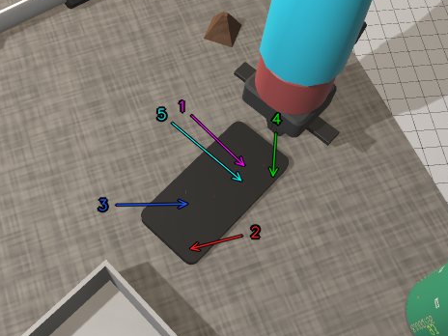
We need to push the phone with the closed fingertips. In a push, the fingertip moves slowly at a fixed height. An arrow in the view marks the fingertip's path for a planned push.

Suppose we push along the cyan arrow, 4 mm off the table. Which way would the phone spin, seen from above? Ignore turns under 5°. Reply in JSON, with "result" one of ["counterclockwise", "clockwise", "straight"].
{"result": "clockwise"}
